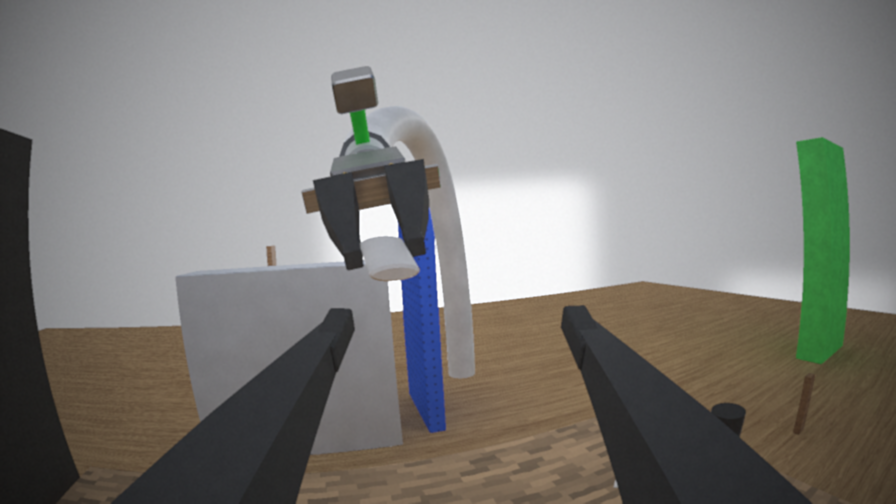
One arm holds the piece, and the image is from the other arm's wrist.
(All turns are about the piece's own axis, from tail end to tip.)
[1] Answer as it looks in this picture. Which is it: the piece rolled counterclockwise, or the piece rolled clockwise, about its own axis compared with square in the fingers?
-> Clockwise
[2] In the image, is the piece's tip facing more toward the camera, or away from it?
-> Toward
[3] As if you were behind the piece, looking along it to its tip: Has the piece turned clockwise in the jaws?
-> No
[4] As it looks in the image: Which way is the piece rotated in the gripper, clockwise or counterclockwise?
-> Clockwise
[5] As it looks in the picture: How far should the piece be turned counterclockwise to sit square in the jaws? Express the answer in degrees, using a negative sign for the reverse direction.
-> 10
